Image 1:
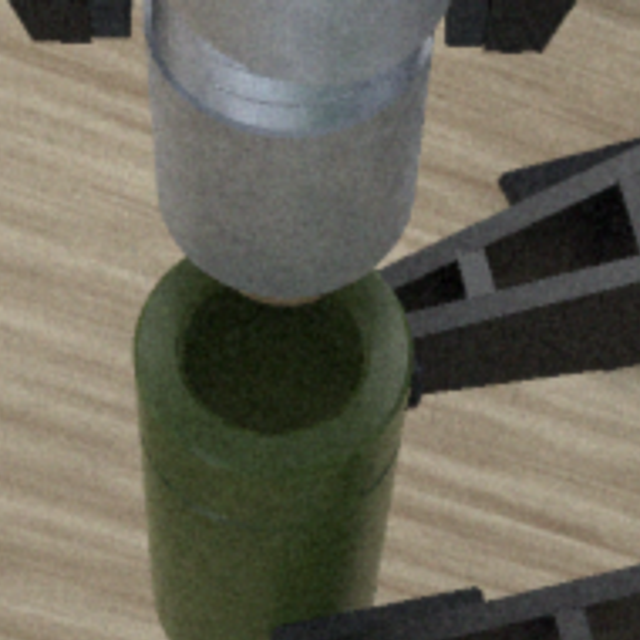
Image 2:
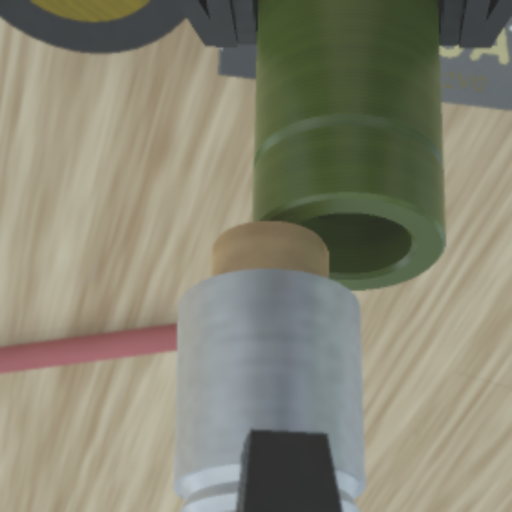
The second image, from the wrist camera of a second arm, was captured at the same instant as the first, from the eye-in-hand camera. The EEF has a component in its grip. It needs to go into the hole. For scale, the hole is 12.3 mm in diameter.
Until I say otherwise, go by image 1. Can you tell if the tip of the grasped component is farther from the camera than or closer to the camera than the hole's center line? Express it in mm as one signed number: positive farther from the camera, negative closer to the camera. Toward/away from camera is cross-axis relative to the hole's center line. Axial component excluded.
7.8

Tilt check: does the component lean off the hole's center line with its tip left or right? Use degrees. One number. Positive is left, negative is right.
-1

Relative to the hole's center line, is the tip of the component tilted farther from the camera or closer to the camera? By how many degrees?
1 degree farther

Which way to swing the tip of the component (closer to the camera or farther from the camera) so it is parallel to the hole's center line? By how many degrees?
1 degree closer

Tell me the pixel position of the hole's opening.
[273, 348]

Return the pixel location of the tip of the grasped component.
[284, 237]

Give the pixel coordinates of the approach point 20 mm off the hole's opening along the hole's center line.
[280, 171]

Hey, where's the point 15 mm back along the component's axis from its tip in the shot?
[287, 103]

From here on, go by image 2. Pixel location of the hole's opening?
[348, 248]

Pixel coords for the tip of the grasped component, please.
[269, 248]

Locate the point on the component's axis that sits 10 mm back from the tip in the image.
[270, 345]

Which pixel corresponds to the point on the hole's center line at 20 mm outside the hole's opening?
[349, 442]

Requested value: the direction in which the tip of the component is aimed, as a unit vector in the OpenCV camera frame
[-0.03, -0.95, 0.32]

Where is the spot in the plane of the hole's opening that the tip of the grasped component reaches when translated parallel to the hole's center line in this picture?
[270, 235]

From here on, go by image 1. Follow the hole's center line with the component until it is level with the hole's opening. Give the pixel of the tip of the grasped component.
[284, 248]
